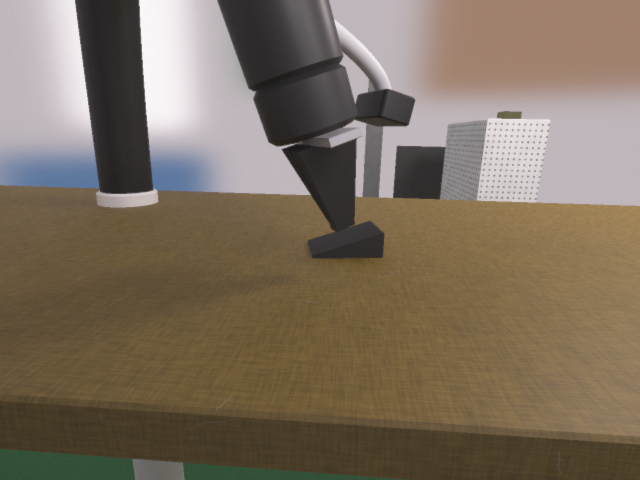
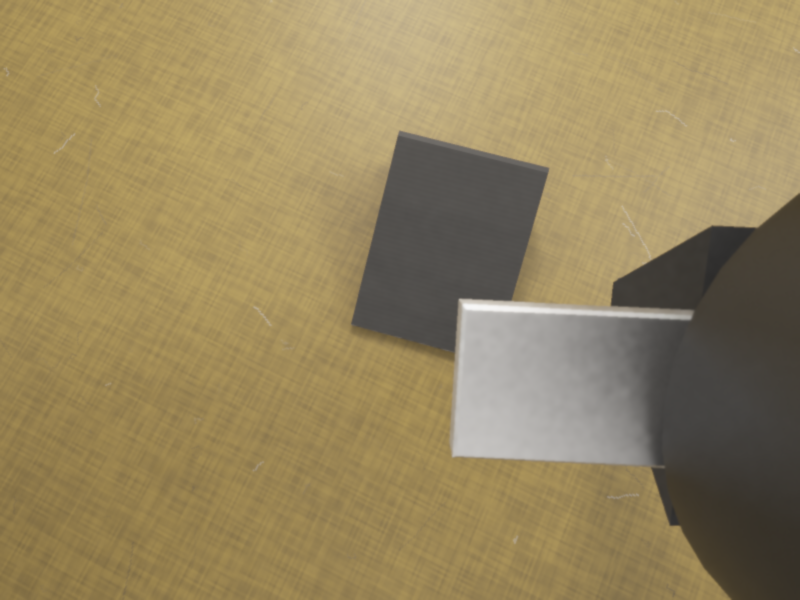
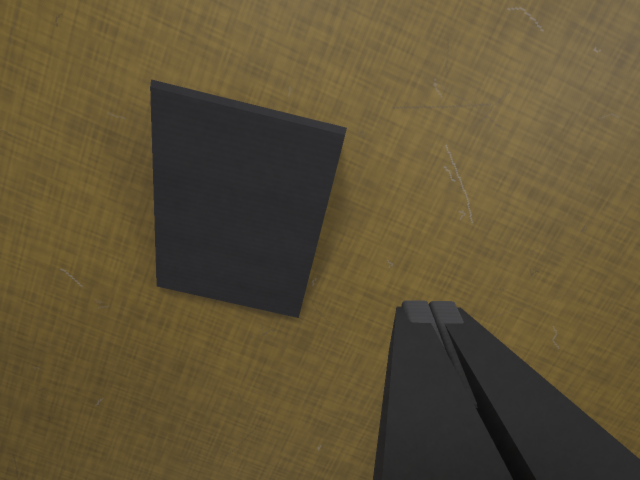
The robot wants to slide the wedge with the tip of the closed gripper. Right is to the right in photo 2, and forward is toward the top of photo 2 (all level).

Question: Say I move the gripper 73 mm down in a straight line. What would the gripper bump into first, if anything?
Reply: The table
